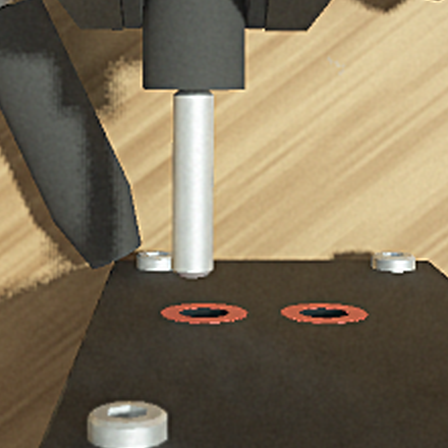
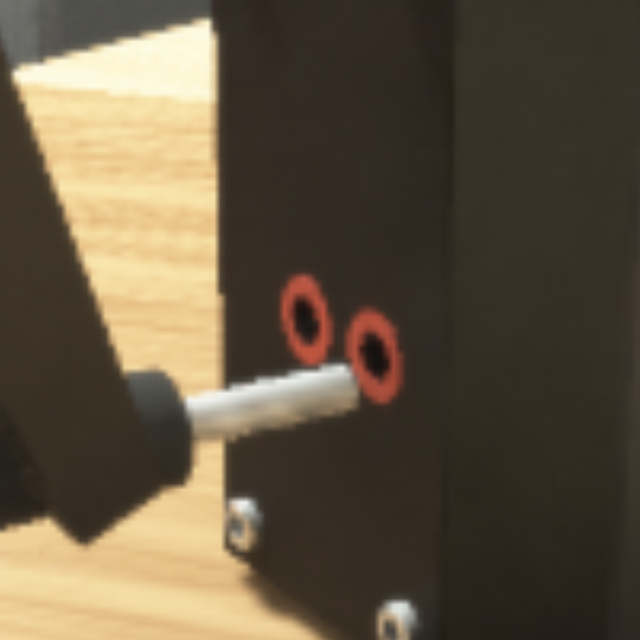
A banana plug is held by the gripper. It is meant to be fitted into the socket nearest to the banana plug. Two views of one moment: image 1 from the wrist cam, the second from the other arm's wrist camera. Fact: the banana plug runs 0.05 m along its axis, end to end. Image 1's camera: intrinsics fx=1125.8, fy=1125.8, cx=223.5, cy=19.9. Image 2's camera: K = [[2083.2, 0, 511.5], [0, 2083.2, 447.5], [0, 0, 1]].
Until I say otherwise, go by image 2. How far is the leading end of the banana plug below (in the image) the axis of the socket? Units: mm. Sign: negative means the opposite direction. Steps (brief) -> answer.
Tip at [350, 386], socket at [374, 356]
Gap along the axis ≈ 3.3 mm
Pushed straight in, it lands at [382, 379]
Its miss has a component of 24.2 px toward the bottom of the picture
Scale that way ≈ 11.44 px/mm
Offset = 24.2 / 11.44 = 2.1 mm
So: 2.1
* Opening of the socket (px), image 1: [204, 313]
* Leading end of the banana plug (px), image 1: [192, 274]
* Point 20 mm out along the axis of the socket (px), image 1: [205, 102]
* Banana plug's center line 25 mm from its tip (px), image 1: [194, 17]
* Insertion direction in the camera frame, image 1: [-0.01, 1.00, -0.04]
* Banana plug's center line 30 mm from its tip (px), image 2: [28, 458]
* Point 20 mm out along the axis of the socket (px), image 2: [171, 400]
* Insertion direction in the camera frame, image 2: [0.80, -0.20, 0.56]
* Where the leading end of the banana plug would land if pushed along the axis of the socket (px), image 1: [191, 309]
